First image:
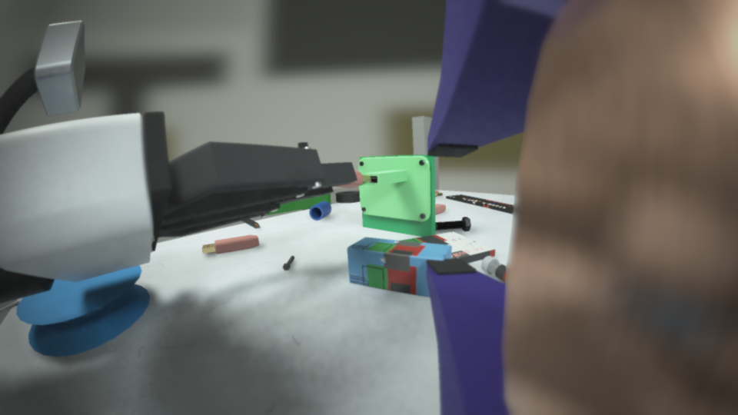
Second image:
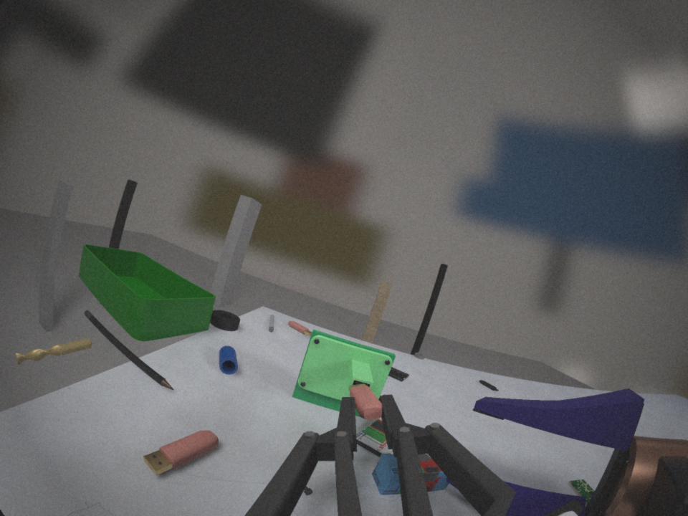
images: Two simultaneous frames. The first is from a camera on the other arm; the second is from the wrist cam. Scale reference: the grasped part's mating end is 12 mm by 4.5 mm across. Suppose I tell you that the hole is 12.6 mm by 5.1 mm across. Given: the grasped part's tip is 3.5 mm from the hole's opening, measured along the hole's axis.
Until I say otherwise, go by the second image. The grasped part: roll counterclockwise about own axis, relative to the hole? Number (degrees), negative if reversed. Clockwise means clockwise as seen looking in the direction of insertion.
+20
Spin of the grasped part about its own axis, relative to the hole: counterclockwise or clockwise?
counterclockwise
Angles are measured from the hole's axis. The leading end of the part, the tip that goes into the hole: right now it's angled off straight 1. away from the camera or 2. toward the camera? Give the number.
1
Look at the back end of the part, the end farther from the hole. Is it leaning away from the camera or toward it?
Toward it
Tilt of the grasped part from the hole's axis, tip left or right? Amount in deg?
9 deg left
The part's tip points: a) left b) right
a
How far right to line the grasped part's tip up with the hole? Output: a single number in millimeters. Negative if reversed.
+4
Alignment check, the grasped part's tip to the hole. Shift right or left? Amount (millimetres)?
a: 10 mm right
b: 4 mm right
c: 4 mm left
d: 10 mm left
b
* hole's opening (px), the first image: (370, 179)
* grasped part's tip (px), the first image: (364, 181)
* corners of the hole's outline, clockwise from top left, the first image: (364, 175), (377, 176), (377, 182), (364, 182)
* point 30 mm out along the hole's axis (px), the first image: (342, 183)
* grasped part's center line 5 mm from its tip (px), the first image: (360, 180)
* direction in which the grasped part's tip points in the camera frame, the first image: [0.55, 0.00, 0.83]
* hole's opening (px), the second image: (361, 385)
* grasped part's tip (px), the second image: (356, 387)
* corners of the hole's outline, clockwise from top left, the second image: (354, 380), (370, 384), (368, 389), (352, 385)
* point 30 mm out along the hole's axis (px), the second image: (363, 404)
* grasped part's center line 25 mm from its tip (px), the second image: (363, 398)
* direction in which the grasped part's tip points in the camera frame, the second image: [-0.16, 0.17, 0.97]
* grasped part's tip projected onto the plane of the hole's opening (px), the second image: (356, 385)
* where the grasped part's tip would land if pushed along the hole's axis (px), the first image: (367, 180)
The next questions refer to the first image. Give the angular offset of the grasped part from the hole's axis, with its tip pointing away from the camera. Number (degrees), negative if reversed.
+7
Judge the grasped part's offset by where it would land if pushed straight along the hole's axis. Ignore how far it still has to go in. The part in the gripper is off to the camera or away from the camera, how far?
Away from the camera, 3 mm.
